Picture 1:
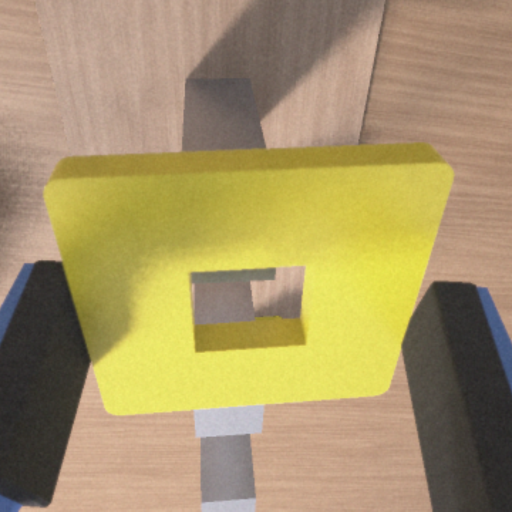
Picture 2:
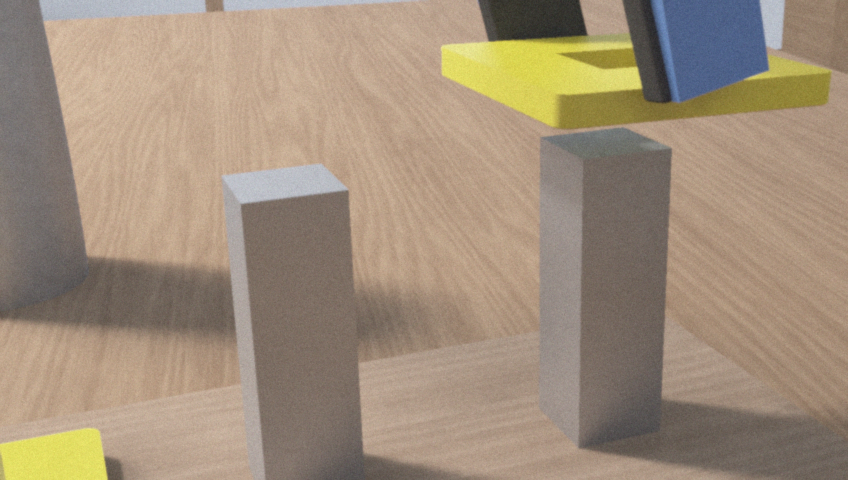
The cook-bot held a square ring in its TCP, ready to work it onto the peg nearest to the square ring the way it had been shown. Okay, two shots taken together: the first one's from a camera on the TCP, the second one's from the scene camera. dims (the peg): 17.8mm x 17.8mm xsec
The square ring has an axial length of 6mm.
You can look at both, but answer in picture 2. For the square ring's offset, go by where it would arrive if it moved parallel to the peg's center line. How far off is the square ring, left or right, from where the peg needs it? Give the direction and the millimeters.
3 mm right
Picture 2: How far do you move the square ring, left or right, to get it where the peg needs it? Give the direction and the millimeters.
3 mm left
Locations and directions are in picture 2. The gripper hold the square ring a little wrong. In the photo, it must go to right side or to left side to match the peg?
Left side
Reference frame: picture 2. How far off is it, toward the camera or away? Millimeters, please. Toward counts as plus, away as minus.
+1 mm
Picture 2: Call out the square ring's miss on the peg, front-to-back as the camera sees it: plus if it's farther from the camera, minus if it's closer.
-1 mm
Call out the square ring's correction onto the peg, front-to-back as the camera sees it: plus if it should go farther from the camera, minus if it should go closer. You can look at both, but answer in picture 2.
+1 mm
